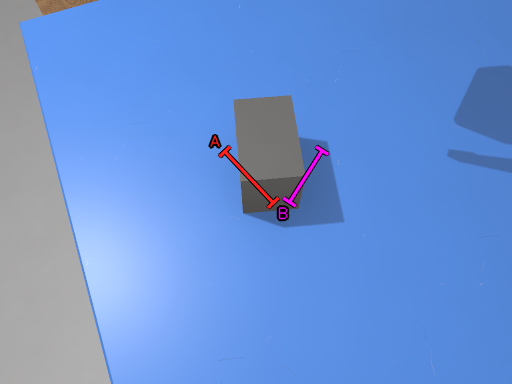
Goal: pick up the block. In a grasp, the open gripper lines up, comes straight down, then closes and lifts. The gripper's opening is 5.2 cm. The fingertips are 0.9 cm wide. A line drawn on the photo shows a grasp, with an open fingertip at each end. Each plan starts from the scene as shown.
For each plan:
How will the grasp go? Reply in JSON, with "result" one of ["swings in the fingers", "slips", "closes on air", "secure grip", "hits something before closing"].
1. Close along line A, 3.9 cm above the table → {"result": "slips"}
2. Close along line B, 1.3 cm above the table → {"result": "hits something before closing"}
